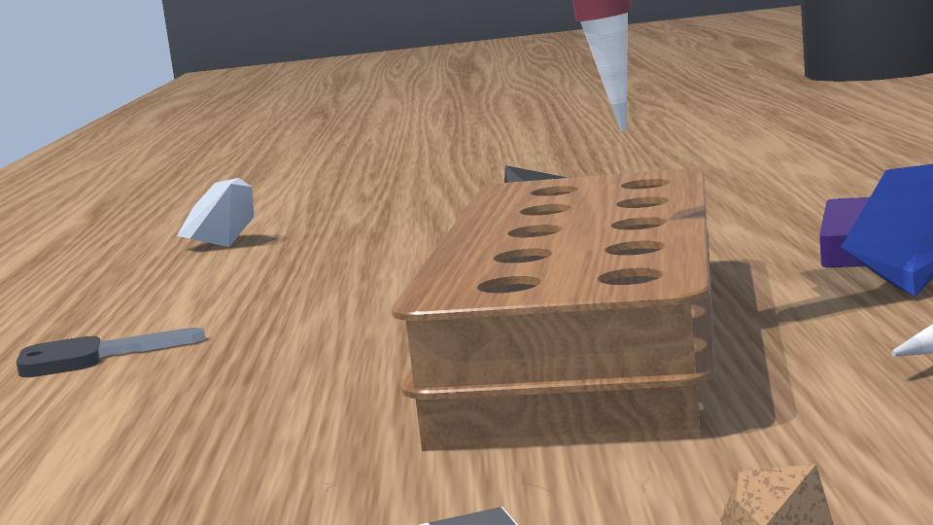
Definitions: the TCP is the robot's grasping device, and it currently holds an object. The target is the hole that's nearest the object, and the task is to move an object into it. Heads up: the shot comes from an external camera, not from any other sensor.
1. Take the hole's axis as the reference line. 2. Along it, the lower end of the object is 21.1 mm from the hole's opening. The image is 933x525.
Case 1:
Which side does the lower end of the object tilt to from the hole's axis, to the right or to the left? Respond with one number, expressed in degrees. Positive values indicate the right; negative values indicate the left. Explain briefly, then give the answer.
Lower end at [623, 130]
20 mm back along its center line: [607, 38]
If it were straight, that would be at [615, 36]
The difference has a component of 8.1 px to the left
At about 4.77 px/mm, that's 8.1 / 4.77 = 1.7 mm
Its back end leans asin(1.7 / 20) = 5° that way, so its lower end points to the right
Answer: 5

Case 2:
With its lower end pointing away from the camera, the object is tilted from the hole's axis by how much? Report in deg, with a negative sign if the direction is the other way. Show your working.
If it were straight, the object would be seen about 82° from end-on
It's seen about 81° from end-on
Its back end leans 82 - 81 = 1° nearer to the camera, so its lower end points further from the camera
Answer: 1

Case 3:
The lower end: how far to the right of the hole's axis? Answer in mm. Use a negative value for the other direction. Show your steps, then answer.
Lower end at [623, 130], hole at [638, 223]
Gap along the axis ≈ 21.1 mm
Pushed straight in, it lands at [631, 226]
Its miss has a component of 7.6 px to the left
Scale that way ≈ 4.61 px/mm
Offset = 7.6 / 4.61 = 1.6 mm
Answer: -1.6
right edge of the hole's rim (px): [667, 221]
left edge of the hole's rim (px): [610, 225]
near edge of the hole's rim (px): [639, 229]
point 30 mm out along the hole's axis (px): [627, 87]
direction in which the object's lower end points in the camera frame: [0.19, 0.95, 0.23]
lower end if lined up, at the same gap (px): [631, 128]
